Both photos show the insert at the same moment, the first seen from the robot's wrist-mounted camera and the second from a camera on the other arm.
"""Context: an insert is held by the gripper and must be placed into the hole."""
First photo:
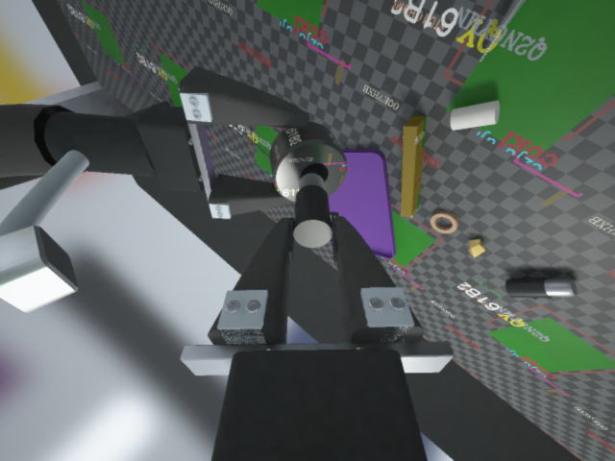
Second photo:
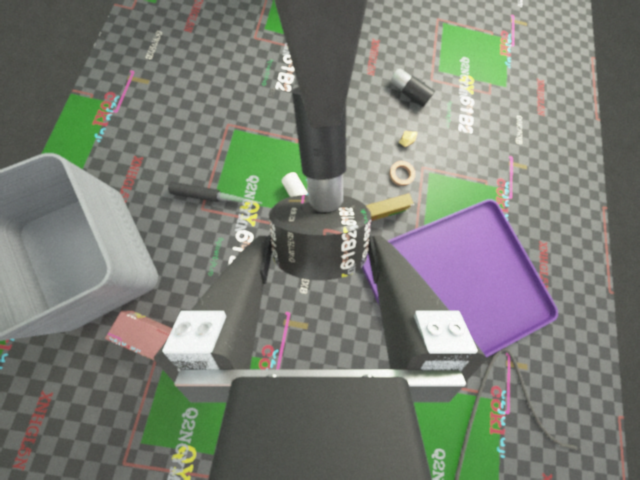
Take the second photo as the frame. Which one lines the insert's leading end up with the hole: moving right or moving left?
Left

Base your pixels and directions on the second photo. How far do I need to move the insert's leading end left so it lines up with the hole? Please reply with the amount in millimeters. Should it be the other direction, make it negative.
4.6

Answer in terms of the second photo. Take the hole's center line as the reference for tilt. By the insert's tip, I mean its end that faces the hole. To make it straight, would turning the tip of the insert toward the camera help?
Yes

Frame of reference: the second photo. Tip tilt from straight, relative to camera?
12° away from the camera.

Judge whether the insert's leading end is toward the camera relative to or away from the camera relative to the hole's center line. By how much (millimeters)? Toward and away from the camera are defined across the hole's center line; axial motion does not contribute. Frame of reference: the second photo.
2.8 mm toward

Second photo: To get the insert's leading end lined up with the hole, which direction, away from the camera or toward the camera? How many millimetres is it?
2.8 mm away

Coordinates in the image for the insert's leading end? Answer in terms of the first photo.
(311, 182)

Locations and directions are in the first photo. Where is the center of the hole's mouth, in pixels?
(314, 175)

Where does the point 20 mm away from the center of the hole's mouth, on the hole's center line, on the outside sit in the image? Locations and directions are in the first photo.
(320, 190)

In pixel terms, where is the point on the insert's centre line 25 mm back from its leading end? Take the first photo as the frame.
(311, 200)

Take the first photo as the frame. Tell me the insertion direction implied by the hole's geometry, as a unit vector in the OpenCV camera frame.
[-0.20, -0.73, 0.65]

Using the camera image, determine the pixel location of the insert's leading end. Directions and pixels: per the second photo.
(326, 204)

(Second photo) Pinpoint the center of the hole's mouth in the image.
(318, 206)

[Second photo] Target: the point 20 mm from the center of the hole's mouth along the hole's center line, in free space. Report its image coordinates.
(318, 174)

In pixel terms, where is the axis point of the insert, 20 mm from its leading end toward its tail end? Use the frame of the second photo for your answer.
(324, 173)

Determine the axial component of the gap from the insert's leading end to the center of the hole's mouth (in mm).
2.7

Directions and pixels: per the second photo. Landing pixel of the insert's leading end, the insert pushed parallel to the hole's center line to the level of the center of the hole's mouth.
(326, 208)

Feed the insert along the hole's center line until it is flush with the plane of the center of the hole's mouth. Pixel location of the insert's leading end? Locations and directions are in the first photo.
(310, 180)

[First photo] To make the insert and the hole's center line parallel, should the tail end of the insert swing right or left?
Right

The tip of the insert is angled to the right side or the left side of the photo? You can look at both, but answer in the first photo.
It is angled to the right side.
